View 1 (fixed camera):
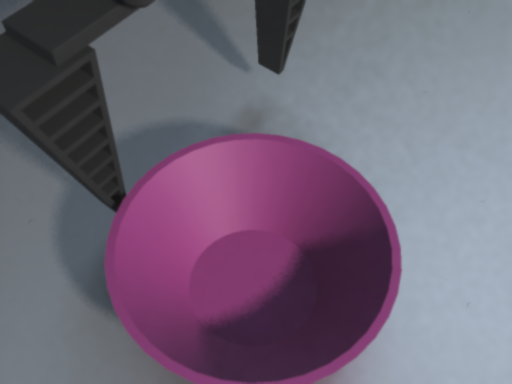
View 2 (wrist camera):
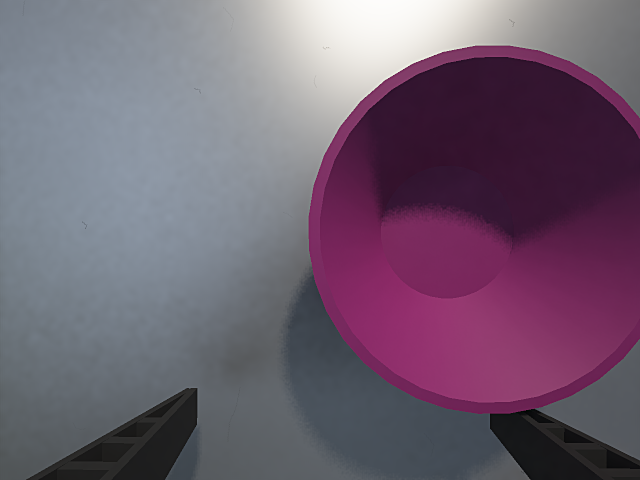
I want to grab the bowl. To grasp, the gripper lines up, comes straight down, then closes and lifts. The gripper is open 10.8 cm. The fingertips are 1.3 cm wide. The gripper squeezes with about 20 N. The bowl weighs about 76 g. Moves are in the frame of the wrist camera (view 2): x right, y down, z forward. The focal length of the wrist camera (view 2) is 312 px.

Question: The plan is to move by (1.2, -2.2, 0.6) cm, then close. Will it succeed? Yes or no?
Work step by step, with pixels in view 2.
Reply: Open fingertips: (233, 340) and (512, 344)
Their height above the table: 1.2 cm
Way in: a finger hits the bowl at (576, 377).
Answer: No
